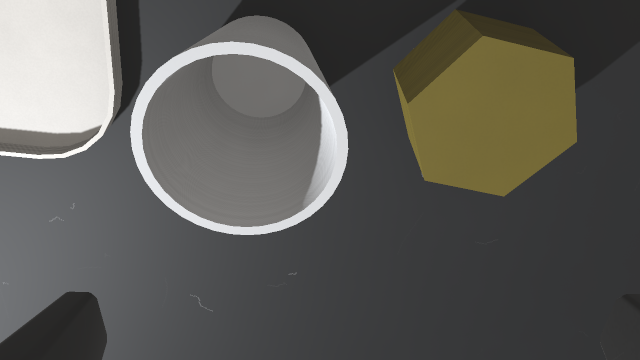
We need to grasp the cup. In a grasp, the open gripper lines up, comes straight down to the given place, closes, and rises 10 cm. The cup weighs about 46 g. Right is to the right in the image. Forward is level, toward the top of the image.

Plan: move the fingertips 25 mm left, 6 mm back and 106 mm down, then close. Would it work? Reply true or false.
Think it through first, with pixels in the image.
Open fingertips: (138, 115) and (397, 118)
Their height above the table: 43 mm
Way in: clear.
The fingers overlap it by 31 mm from their tips.
Width at the pads: 66 mm
Once gripped, the pads press on it head-on.
Weight: about 46 g
Center of mass: (252, 101), 3 mm horizontally from the middle of where it's gripped
The pads can hold that.
Answer: true

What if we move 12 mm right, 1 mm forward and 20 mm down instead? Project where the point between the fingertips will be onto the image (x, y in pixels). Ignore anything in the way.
(407, 246)

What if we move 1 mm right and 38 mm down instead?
(348, 204)

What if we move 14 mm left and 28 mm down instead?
(288, 228)

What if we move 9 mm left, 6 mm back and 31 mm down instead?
(309, 241)

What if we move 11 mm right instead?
(415, 318)

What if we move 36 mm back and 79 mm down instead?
(336, 223)

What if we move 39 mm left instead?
(152, 320)
